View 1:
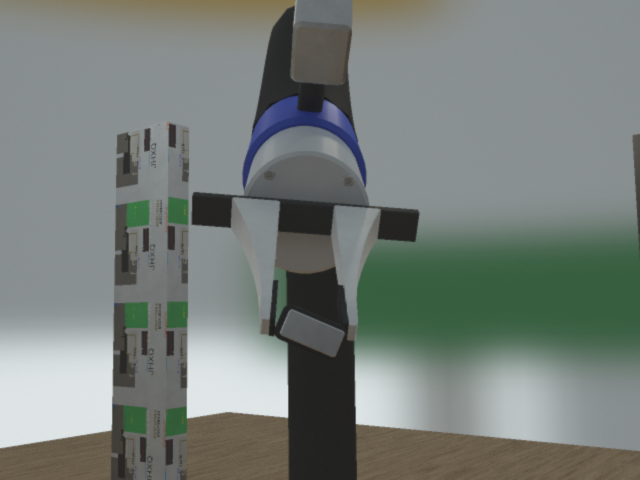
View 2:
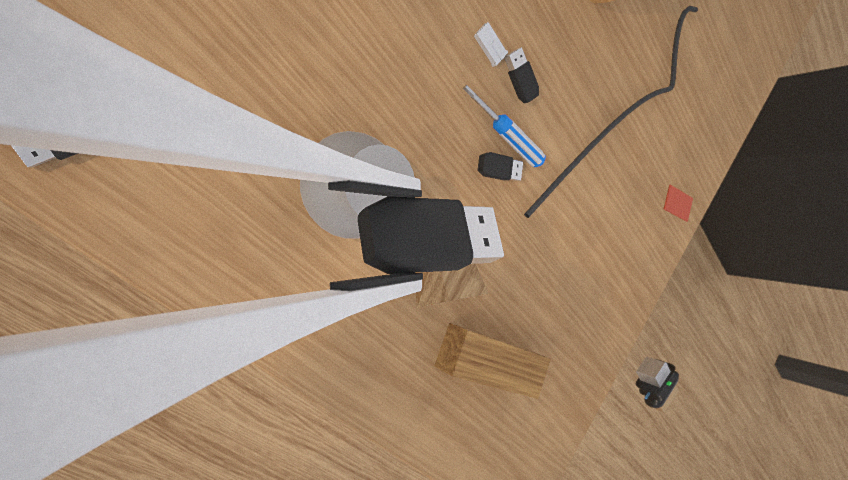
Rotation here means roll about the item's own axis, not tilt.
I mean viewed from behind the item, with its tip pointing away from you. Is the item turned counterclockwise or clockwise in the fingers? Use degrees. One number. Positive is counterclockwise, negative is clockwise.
+19

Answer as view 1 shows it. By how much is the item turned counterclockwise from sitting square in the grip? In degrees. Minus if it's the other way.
-19
